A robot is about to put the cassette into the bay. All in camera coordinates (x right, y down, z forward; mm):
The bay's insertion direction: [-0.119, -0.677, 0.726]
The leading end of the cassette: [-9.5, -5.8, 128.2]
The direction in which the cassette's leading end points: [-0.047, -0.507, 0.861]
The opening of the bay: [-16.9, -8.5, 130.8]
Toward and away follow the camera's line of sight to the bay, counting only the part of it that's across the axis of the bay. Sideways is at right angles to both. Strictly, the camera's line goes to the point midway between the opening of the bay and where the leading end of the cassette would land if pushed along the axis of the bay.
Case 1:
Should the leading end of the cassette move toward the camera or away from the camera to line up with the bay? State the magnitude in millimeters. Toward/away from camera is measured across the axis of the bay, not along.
0.1 mm toward

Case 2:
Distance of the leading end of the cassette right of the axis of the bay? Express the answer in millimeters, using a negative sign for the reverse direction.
6.9

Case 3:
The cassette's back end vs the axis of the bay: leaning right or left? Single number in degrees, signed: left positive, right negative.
4

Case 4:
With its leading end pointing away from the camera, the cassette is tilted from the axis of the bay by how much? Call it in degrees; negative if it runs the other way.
12
